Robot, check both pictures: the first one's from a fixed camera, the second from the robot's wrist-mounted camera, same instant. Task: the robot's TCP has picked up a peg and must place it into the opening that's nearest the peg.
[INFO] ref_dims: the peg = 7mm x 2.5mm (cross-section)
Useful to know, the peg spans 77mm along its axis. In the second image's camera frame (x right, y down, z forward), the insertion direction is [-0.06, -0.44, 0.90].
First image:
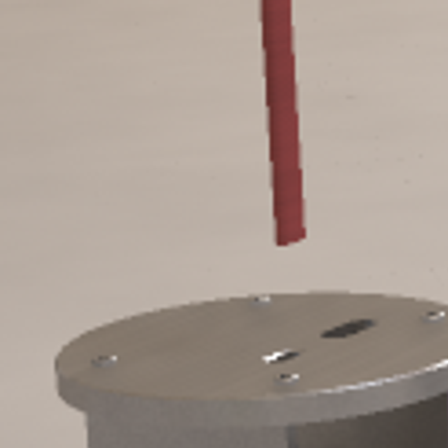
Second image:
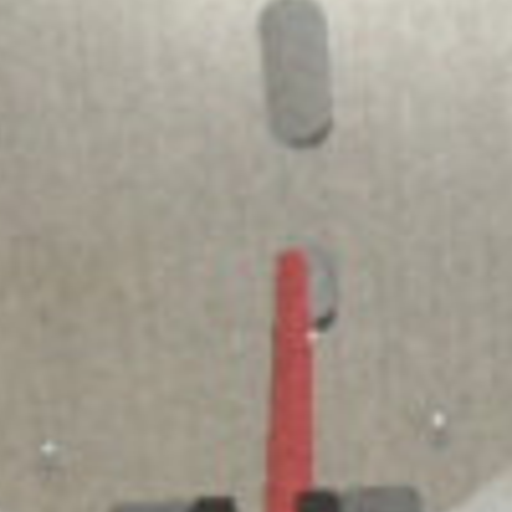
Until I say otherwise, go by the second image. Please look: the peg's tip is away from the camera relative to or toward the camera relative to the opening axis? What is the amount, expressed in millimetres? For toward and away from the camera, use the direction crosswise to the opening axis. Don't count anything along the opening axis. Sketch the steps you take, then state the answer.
The second image: tip at (293, 291), opening at (313, 293)
The first image: tip at (290, 241), opening at (283, 356)
Let g be the gap along the axis, d the offset away from the second image's camera, and s the offset to the right in the second image
s ≈ -1.7 mm
In the second image it looks -0.2 mm out along the axis: 0.29 g + 0.96 d + 0.02 s = -0.2
In the first image it looks 19.7 mm out along the axis: 0.97 g - 0.19 d - 0.16 s = 19.7
Solving: g = 18.9 mm, d = -5.9 mm
Answer: 5.9 mm toward
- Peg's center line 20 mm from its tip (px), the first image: (283, 127)
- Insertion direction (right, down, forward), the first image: [0.02, 0.98, 0.20]
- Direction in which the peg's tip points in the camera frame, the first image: [0.02, 0.98, 0.20]
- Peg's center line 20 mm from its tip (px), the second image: (291, 374)
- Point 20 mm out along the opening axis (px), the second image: (314, 365)
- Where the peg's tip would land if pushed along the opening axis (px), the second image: (294, 230)
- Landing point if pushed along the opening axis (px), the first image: (297, 347)
